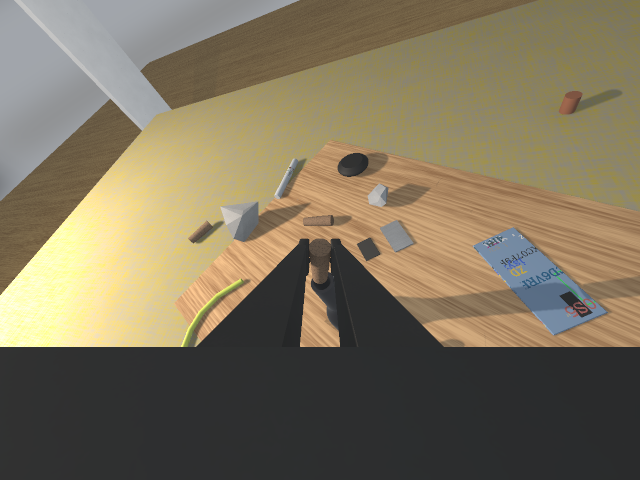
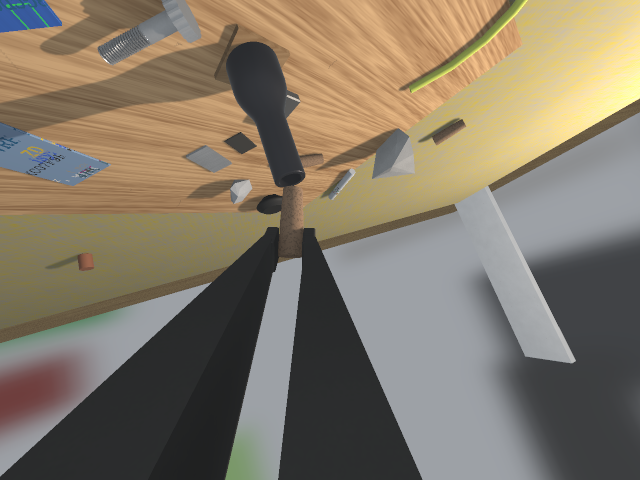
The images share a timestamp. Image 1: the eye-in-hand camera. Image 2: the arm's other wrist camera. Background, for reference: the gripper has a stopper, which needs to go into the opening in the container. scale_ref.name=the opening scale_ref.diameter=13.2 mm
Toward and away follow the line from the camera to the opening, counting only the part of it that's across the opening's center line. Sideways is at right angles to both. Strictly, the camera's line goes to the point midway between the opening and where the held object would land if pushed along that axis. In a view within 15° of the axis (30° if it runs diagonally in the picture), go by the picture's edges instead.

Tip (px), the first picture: (319, 277)
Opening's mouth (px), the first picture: (321, 281)
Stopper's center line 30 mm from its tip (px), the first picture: (319, 253)
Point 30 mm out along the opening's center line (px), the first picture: (306, 261)
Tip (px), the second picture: (293, 189)
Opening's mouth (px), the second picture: (290, 180)
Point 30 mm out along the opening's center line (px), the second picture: (307, 230)
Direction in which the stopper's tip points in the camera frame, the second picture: [0.01, -0.98, 0.20]
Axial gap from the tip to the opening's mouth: 5.4 mm
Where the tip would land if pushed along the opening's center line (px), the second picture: (290, 180)
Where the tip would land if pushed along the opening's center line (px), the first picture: (322, 280)
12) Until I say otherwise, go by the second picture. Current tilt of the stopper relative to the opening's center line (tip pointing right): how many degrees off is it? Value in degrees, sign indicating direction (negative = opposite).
19
